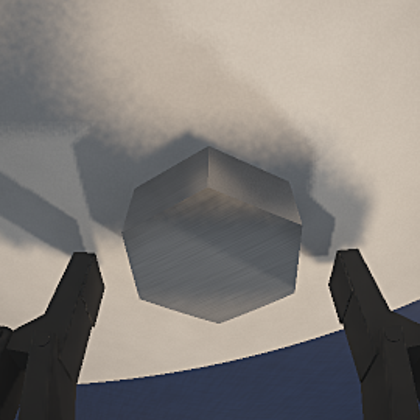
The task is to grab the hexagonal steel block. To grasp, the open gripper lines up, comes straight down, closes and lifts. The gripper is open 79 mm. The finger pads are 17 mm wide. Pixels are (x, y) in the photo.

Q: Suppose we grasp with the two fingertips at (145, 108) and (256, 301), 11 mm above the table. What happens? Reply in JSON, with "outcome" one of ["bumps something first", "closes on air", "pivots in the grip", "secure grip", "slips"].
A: {"outcome": "secure grip"}
